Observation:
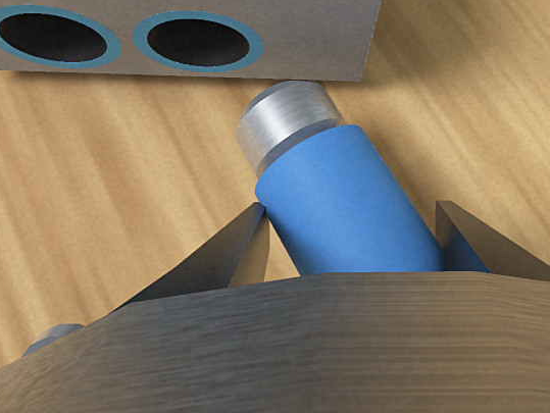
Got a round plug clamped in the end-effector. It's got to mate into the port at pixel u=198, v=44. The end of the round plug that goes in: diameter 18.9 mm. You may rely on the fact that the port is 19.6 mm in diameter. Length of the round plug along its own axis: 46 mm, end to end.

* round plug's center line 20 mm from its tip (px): (327, 191)
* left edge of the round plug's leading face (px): (242, 116)
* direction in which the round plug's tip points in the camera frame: [-0.50, -0.76, 0.41]
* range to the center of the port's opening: 12.9 cm
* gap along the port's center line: 12.0 mm
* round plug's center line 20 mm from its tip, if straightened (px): (269, 208)
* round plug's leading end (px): (273, 103)
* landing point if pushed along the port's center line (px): (276, 46)
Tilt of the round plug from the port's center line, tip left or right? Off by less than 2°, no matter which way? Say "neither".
left
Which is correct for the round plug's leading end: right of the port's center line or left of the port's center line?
right
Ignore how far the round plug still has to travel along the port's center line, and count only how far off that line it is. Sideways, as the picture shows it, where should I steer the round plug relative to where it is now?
Further left
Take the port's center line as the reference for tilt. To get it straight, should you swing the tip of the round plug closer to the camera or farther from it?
closer
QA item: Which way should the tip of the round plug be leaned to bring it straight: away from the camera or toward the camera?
The tip should be leaned 9° toward the camera.
